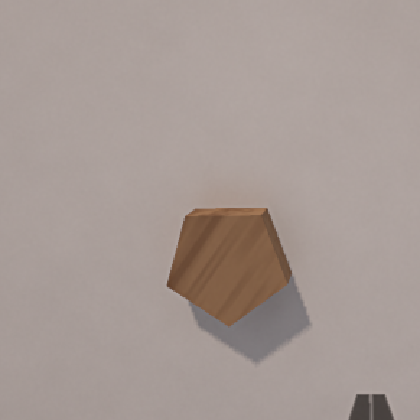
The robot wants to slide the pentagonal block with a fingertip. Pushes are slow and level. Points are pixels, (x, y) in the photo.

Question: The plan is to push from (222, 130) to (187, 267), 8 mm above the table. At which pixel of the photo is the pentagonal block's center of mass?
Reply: (229, 260)

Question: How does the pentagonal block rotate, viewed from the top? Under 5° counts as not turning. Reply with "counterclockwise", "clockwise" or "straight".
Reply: counterclockwise
